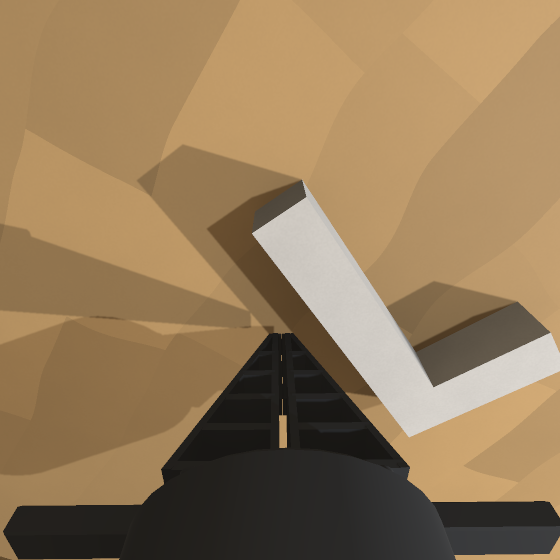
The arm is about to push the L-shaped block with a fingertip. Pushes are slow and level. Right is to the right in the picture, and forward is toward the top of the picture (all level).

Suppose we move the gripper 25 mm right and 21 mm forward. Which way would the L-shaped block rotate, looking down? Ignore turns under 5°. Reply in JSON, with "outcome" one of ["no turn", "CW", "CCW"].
{"outcome": "CW"}
